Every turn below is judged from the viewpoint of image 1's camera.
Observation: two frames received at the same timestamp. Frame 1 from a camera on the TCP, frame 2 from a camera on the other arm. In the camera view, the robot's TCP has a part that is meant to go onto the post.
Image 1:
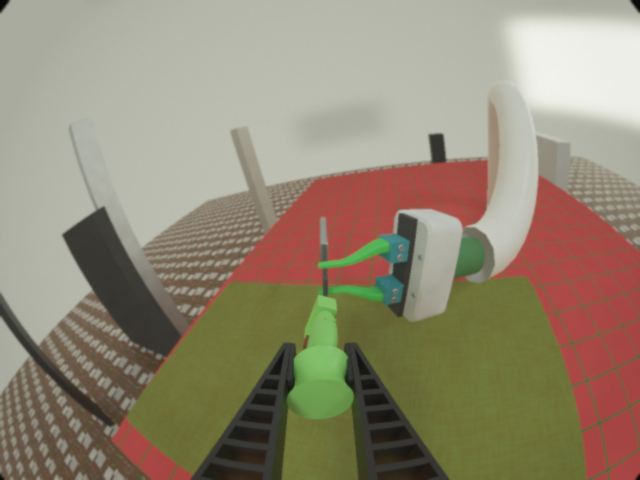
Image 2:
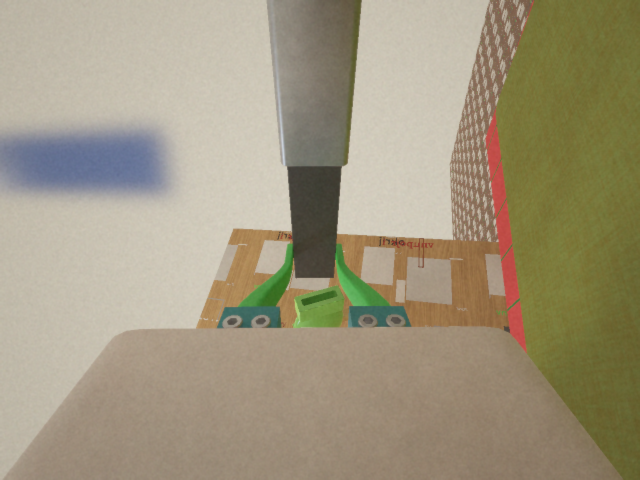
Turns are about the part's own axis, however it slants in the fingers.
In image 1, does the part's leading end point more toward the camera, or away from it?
Away
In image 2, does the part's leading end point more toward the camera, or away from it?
Toward
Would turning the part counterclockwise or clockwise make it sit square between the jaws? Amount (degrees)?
18 degrees counterclockwise
